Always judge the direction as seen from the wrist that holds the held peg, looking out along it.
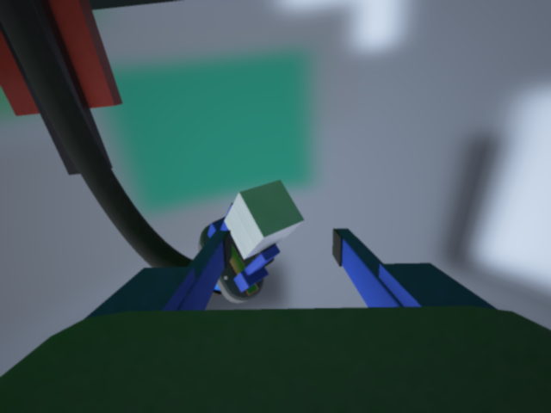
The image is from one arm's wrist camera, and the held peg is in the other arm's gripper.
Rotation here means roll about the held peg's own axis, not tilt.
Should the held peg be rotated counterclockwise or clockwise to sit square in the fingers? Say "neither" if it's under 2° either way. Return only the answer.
Clockwise
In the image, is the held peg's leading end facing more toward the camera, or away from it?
Toward
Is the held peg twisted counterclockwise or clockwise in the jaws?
Counterclockwise
